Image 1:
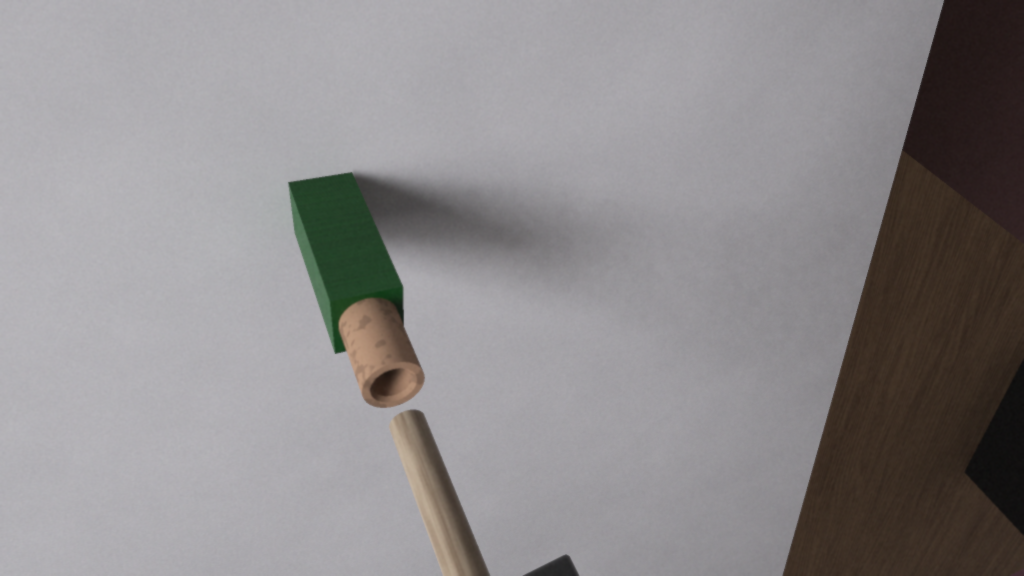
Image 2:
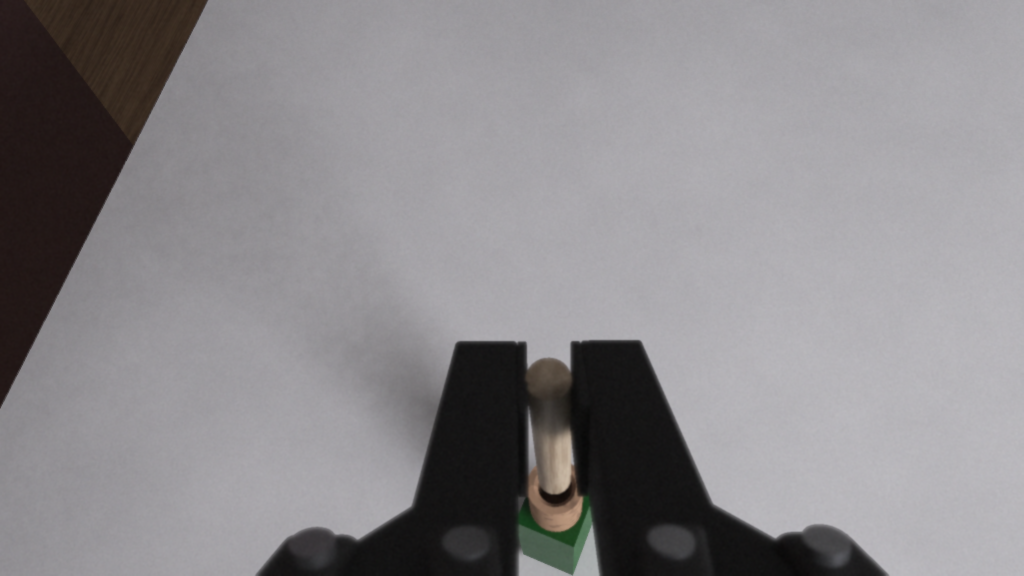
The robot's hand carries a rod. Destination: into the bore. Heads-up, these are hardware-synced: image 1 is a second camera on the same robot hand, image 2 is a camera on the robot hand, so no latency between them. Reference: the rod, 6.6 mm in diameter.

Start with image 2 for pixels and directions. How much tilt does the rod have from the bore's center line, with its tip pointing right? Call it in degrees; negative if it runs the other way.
0
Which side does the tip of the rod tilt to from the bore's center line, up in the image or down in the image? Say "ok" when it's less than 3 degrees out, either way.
ok
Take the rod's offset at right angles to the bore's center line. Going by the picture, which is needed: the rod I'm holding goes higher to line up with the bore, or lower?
higher
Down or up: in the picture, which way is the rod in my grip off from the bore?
down
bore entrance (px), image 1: (393, 385)
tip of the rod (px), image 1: (407, 422)
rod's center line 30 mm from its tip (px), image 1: (463, 568)
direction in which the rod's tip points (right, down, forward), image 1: [-0.37, -0.63, 0.68]
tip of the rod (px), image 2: (554, 477)
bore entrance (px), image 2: (554, 485)
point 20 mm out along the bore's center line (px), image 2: (553, 460)
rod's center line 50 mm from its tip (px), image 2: (549, 393)
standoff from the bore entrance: 10 mm
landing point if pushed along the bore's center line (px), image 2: (555, 489)
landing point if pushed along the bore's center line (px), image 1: (392, 383)
